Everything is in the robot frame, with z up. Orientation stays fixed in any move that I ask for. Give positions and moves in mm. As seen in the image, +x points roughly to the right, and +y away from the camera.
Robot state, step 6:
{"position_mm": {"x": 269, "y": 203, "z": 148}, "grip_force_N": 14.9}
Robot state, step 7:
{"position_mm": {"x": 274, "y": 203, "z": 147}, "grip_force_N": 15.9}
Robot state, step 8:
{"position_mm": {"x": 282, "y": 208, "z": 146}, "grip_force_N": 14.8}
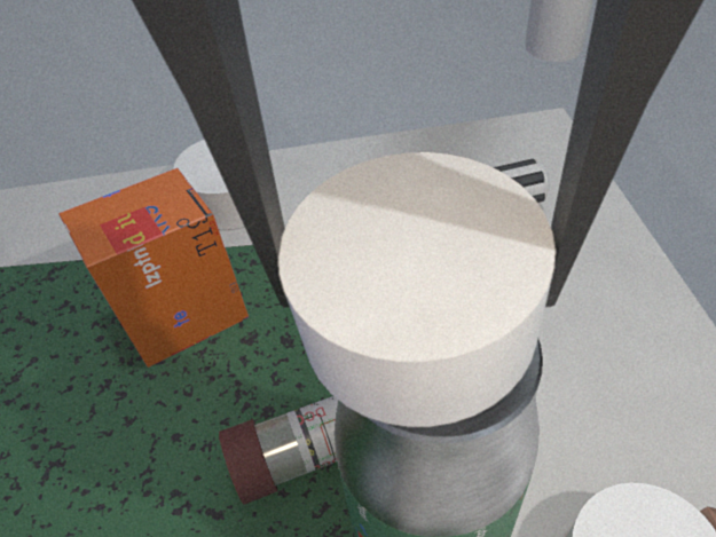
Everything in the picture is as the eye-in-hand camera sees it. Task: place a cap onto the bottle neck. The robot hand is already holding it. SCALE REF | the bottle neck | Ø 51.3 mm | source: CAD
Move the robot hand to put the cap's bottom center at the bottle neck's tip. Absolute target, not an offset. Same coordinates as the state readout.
{"x": 287, "y": 206, "z": 136}
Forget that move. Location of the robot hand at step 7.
{"x": 274, "y": 203, "z": 147}
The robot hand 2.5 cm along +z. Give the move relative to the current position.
{"x": 0, "y": 0, "z": 25}
